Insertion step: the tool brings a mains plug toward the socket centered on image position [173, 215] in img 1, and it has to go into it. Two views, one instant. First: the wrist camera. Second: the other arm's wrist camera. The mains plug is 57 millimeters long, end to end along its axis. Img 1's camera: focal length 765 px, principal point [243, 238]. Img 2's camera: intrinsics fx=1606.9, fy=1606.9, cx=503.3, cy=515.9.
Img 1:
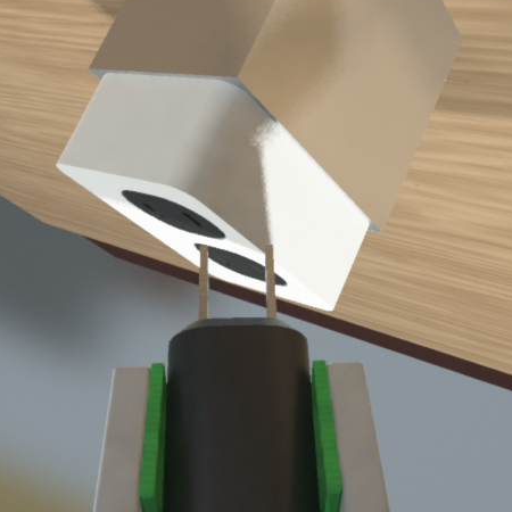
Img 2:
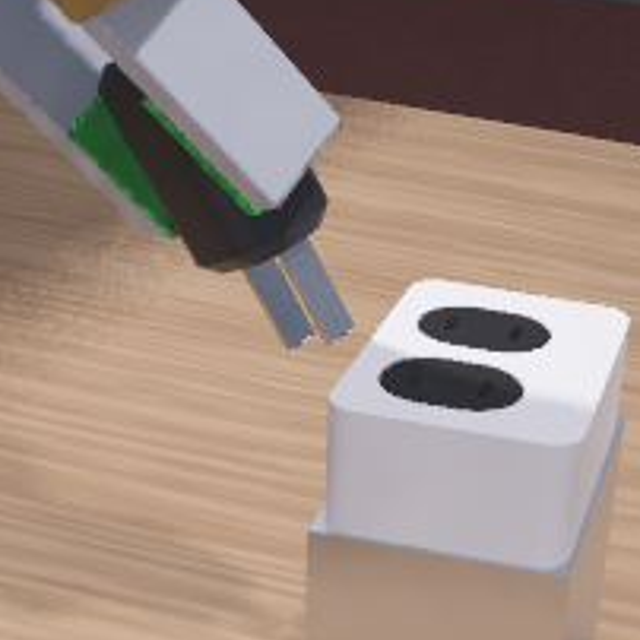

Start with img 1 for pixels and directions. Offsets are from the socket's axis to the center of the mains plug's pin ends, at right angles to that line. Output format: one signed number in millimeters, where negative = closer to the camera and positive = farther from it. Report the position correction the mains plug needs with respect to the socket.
18.3
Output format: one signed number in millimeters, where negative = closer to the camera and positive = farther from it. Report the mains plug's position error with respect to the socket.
-18.3
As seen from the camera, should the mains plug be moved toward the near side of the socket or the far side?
far
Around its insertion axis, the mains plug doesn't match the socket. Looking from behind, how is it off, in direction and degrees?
Clockwise by 32°
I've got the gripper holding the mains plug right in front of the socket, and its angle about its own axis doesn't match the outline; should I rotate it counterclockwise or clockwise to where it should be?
Rotate it 32° counterclockwise.
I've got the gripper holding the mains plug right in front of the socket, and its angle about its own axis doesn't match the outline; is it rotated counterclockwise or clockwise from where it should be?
It's rotated 32° clockwise from where it should be.
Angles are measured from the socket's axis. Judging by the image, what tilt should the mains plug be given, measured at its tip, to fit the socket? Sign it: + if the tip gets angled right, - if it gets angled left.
21°
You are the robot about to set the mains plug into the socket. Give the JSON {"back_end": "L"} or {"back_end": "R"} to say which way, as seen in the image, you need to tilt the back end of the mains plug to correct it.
{"back_end": "L"}
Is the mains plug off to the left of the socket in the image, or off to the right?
It's off to the right.
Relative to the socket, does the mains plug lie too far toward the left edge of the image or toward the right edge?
It lies too far toward the right edge.
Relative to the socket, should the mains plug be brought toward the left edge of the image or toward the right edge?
It should be brought toward the left edge.
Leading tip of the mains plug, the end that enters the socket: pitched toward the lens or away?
Away
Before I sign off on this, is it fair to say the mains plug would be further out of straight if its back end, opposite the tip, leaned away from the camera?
No
